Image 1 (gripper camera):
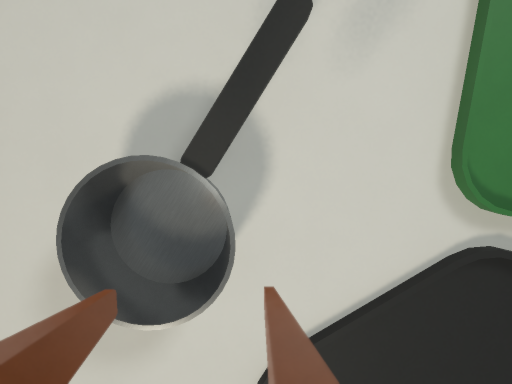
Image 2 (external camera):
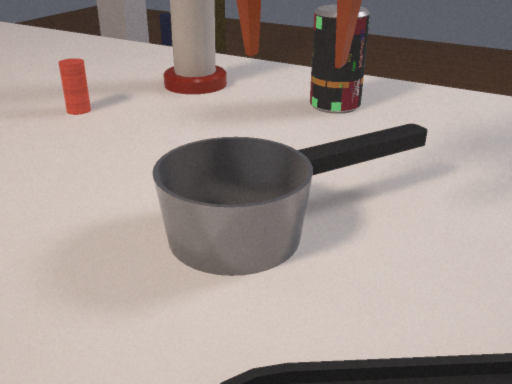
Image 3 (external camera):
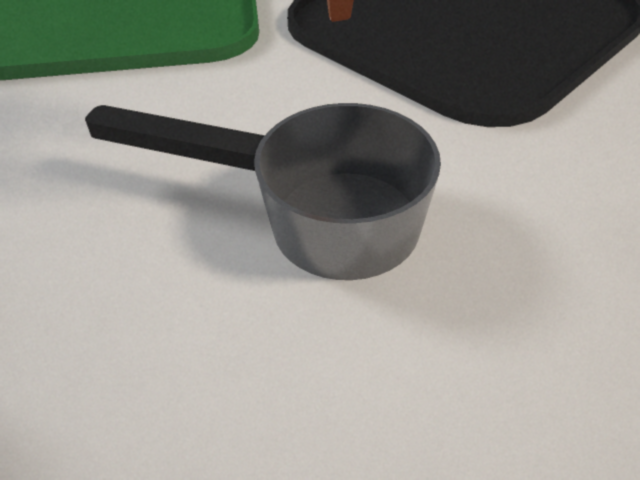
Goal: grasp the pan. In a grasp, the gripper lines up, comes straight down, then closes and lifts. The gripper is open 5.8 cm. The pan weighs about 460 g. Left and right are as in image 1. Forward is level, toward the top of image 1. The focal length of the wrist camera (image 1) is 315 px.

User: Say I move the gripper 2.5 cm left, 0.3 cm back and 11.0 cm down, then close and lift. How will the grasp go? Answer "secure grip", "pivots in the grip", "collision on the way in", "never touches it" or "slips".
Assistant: collision on the way in

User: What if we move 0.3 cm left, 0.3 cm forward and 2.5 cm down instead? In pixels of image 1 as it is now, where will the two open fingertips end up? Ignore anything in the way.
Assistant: [132, 271] and [255, 269]

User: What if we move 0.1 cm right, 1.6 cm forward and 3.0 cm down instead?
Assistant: [143, 241] and [263, 239]
